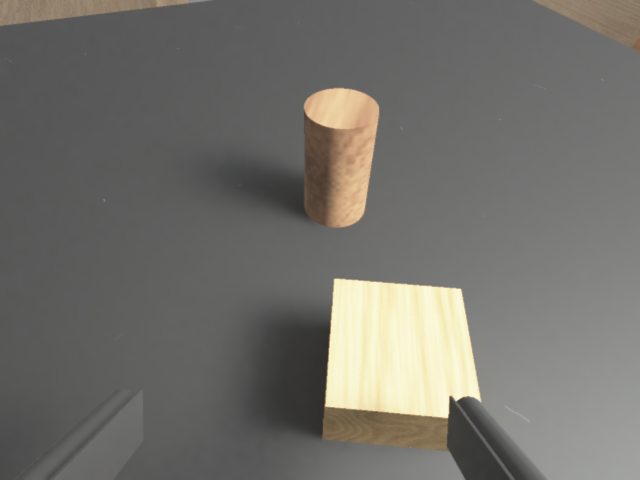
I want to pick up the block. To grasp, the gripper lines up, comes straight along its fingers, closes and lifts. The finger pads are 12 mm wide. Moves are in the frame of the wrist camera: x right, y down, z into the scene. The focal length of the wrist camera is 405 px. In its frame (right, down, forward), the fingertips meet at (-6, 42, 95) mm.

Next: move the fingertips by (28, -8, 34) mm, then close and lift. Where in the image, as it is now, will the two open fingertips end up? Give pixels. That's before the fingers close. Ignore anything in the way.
(279, 341) and (502, 346)

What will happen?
It's held firmly, and lifts cleanly.

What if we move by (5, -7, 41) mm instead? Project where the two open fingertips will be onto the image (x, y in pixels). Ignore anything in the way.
(211, 342) and (423, 346)

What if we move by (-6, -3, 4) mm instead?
(126, 395) and (418, 401)

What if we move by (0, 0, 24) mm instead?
(178, 379) and (422, 384)

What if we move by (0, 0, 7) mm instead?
(156, 402) and (438, 408)

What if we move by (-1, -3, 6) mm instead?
(148, 390) and (434, 396)

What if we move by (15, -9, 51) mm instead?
(247, 329) and (445, 333)
